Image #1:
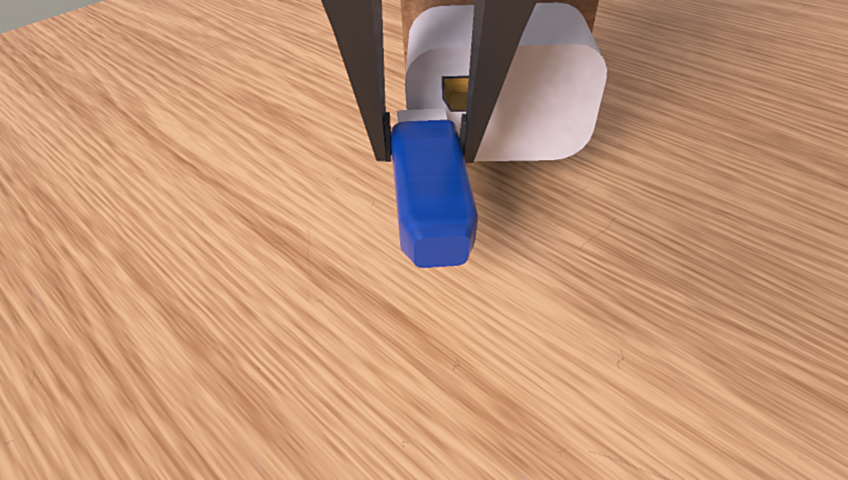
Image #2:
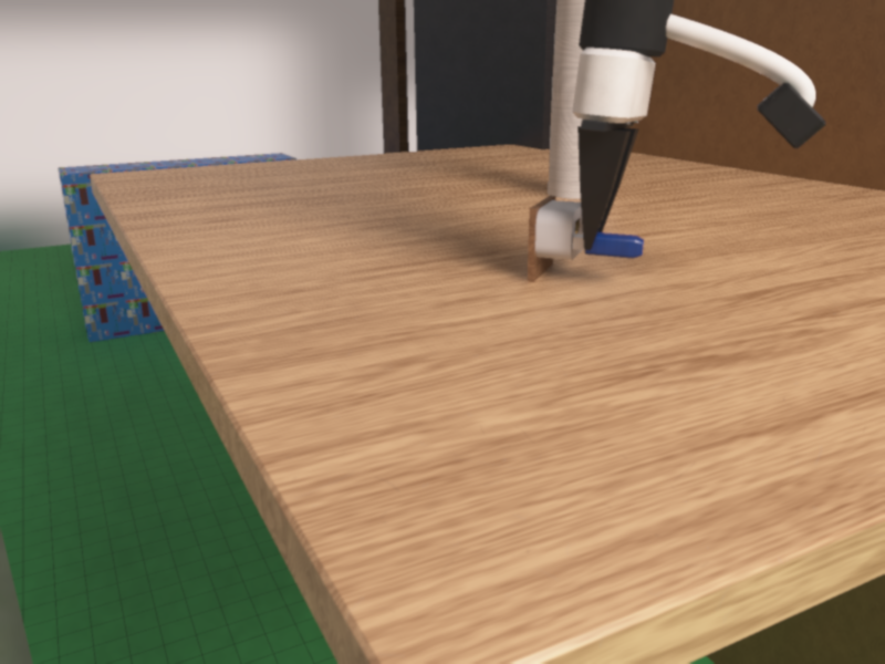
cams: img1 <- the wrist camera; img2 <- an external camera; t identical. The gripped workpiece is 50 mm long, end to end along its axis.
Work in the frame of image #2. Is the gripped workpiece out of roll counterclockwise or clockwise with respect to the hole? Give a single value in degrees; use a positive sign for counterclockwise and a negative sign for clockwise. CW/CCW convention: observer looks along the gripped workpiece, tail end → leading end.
-3

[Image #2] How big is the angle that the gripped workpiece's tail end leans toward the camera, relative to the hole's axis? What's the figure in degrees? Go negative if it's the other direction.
-7

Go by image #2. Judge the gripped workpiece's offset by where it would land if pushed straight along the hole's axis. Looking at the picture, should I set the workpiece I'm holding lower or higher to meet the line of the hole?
higher

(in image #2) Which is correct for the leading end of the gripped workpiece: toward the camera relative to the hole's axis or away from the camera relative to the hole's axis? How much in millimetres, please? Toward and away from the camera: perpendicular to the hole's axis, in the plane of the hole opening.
12.1 mm toward

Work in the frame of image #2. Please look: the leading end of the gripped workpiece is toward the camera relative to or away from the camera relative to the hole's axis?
toward
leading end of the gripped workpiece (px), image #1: (420, 122)
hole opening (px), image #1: (469, 94)
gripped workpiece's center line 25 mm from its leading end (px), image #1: (429, 179)
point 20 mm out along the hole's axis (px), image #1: (473, 135)
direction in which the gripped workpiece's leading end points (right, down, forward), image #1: [-0.10, -0.74, 0.66]
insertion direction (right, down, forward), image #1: [0.02, -0.73, 0.69]
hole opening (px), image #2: (577, 226)
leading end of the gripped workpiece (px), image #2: (573, 241)
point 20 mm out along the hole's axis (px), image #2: (603, 228)
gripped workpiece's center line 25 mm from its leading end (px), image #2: (607, 244)
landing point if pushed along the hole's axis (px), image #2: (572, 241)
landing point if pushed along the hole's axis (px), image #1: (420, 120)

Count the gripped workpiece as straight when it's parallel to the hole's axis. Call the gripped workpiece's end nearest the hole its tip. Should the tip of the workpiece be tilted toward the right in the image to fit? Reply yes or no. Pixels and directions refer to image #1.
yes

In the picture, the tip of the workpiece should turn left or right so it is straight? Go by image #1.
right
